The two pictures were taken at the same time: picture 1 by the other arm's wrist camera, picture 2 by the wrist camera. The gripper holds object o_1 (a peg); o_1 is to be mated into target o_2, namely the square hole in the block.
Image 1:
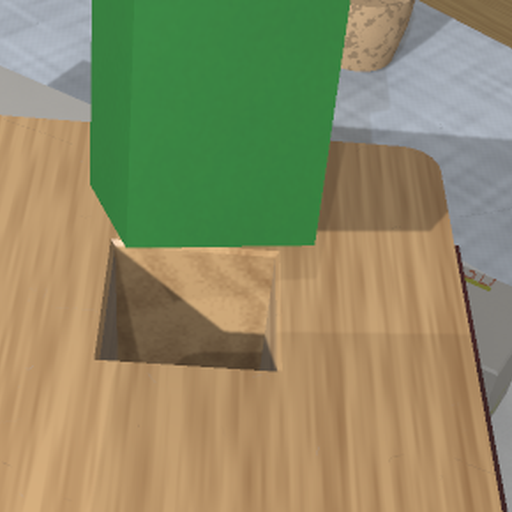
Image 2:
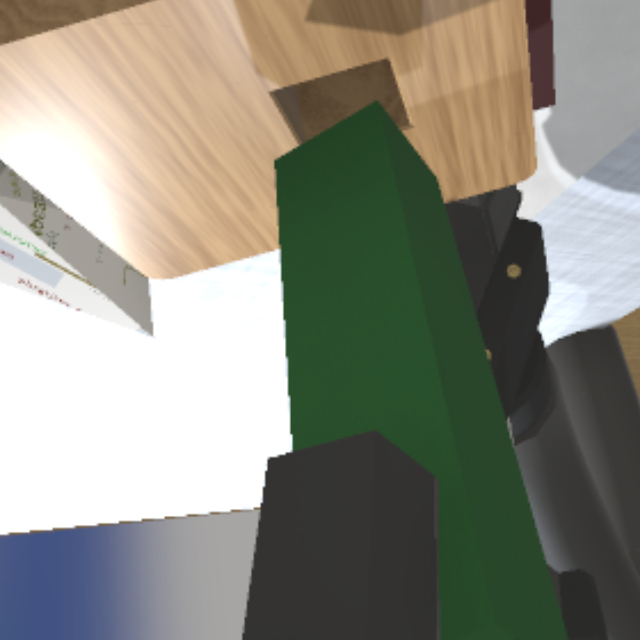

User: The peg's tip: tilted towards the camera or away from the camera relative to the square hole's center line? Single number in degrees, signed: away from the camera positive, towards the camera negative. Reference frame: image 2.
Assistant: 18

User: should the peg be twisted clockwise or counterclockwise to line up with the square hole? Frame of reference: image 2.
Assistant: clockwise

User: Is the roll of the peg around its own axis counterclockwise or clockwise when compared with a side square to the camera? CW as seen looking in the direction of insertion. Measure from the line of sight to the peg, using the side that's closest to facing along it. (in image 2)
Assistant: Counterclockwise

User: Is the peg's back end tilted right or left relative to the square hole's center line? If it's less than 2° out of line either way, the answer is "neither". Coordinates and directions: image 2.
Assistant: neither
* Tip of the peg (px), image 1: [197, 213]
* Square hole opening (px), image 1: [192, 302]
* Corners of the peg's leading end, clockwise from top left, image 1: [89, 184], [255, 185], [314, 245], [126, 248]
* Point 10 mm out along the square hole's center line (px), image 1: [195, 243]
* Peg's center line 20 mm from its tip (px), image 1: [210, 40]
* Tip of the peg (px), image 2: [358, 169]
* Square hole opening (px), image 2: [345, 110]
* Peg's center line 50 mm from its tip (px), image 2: [394, 373]
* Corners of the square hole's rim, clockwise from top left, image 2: [272, 92], [389, 59], [411, 126], [307, 155]
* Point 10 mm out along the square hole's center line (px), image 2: [354, 150]
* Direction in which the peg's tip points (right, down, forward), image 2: [-0.18, -0.69, 0.70]
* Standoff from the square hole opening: 14 mm
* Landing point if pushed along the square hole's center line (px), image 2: [345, 110]
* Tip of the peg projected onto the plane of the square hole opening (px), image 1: [192, 302]
